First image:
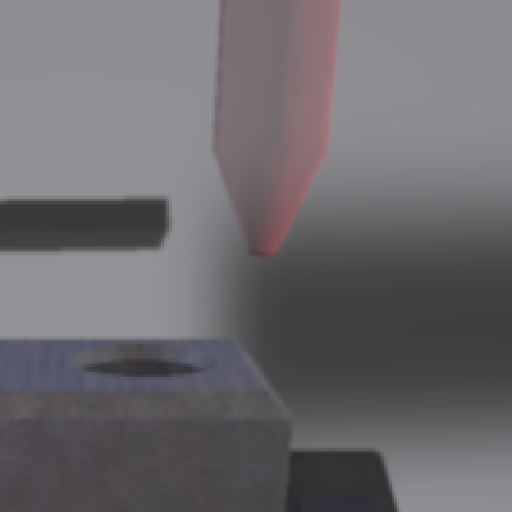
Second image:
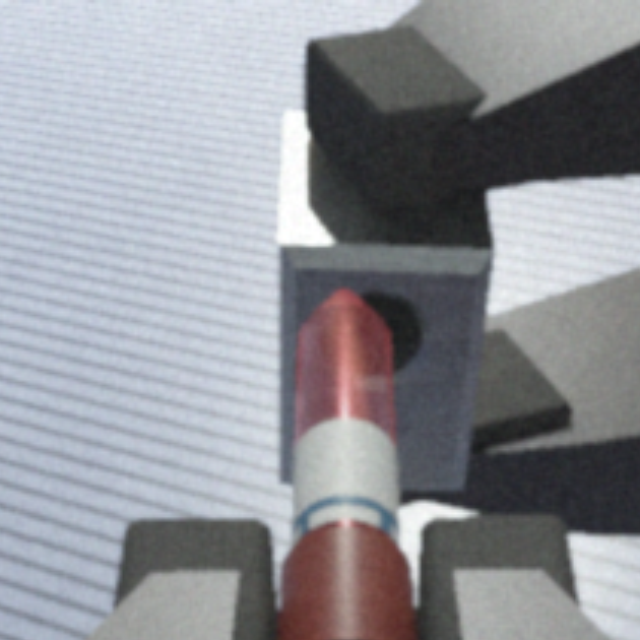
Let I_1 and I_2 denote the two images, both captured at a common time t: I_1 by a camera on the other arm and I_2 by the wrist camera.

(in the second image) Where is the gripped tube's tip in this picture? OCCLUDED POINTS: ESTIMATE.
(343, 299)

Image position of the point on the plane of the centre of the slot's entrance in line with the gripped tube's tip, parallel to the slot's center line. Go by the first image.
(255, 349)

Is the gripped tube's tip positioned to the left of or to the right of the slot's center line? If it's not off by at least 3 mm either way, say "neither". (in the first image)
right

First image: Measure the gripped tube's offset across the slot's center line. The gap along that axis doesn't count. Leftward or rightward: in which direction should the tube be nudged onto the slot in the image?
Leftward

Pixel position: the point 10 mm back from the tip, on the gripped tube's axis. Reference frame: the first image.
(271, 117)

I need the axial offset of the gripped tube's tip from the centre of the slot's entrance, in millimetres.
8

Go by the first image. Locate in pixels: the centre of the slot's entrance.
(142, 359)

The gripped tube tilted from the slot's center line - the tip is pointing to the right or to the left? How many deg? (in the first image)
0 deg

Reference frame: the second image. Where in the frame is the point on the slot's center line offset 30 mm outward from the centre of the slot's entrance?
(383, 527)

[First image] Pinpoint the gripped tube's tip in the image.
(262, 253)

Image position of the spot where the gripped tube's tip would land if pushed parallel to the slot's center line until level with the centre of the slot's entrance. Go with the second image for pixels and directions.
(343, 257)

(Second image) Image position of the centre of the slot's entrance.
(376, 342)

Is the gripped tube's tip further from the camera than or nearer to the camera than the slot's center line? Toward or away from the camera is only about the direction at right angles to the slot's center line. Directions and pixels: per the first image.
further

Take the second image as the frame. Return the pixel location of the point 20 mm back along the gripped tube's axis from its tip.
(345, 424)
